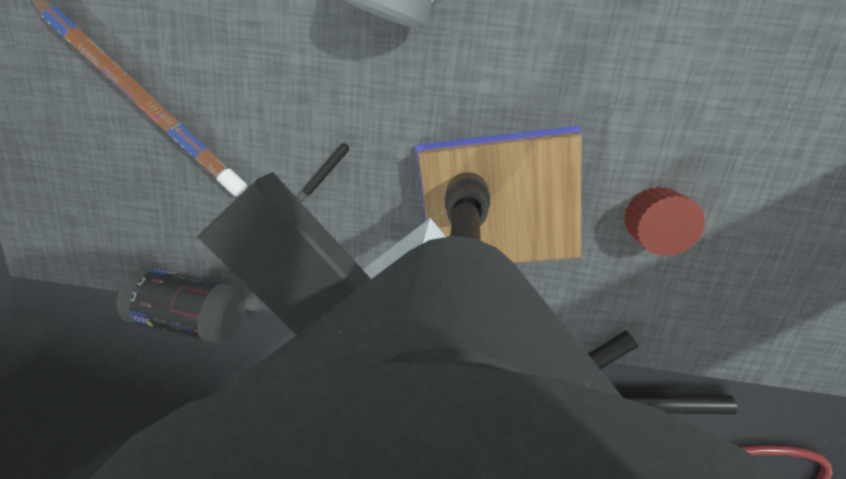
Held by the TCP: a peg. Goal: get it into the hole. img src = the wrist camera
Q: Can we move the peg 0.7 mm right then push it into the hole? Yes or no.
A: Yes. It's already straight, so go ahead.
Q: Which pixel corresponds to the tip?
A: (465, 215)
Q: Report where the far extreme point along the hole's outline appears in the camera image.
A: (466, 225)
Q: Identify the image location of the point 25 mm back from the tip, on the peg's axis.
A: (465, 235)
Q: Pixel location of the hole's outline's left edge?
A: (452, 211)
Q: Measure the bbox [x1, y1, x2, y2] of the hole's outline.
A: [452, 197, 481, 225]
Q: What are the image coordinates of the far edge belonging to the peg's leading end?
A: (465, 227)
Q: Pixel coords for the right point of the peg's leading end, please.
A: (478, 215)
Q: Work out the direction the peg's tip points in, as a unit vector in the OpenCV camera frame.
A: [0.10, -0.36, 0.93]
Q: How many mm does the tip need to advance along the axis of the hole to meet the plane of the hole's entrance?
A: 6.5 mm
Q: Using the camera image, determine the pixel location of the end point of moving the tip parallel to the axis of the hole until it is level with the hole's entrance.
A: (465, 211)
